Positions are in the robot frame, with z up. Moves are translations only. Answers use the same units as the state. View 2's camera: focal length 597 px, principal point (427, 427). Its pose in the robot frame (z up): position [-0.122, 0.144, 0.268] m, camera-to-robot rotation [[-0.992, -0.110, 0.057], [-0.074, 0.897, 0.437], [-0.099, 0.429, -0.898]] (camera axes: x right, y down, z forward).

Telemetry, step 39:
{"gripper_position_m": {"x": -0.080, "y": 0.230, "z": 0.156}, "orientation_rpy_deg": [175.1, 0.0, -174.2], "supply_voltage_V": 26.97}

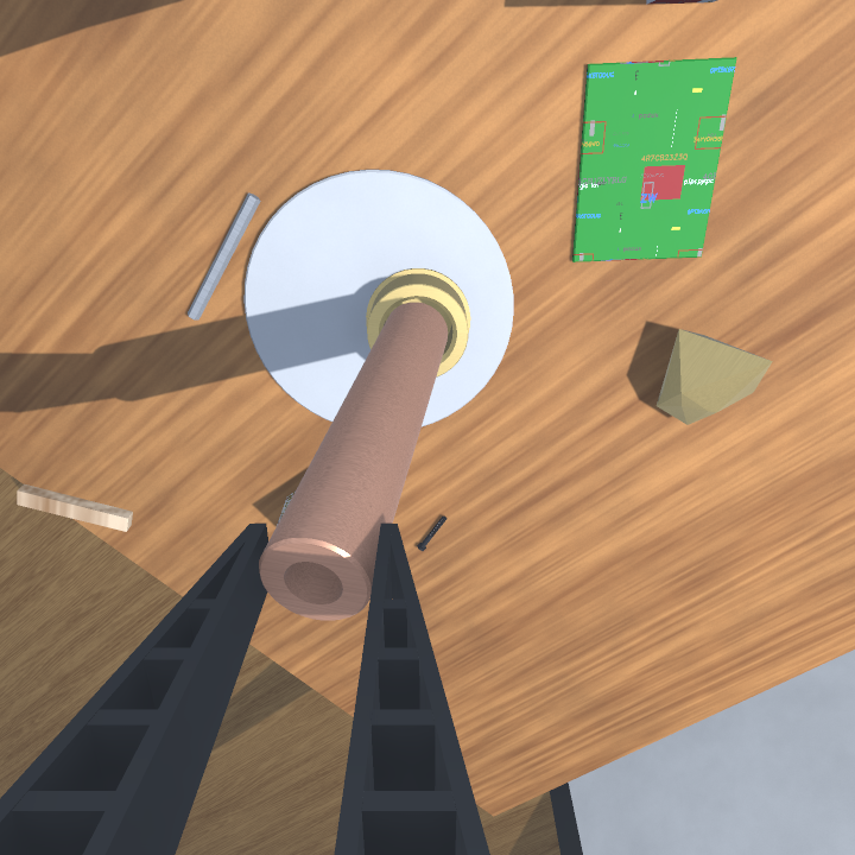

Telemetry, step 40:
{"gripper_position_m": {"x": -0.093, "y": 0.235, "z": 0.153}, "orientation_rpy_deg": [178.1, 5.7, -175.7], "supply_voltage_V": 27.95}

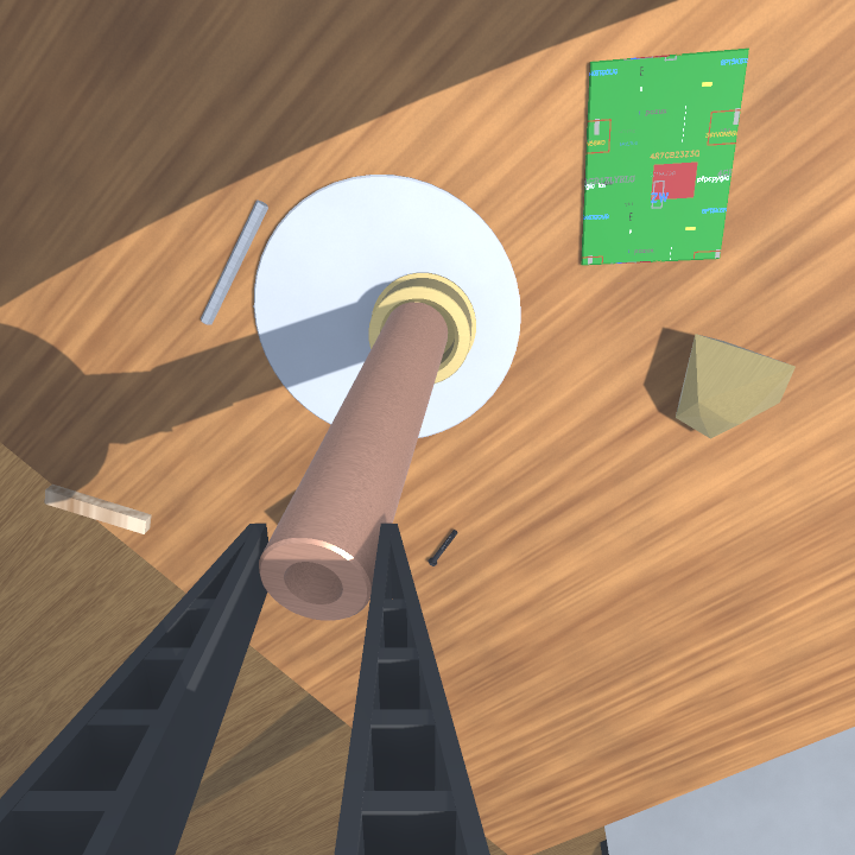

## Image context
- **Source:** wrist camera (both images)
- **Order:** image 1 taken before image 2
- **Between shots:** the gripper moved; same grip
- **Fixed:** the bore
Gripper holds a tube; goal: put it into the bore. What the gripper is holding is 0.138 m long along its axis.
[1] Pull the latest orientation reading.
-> [178.1, 5.7, -175.7]
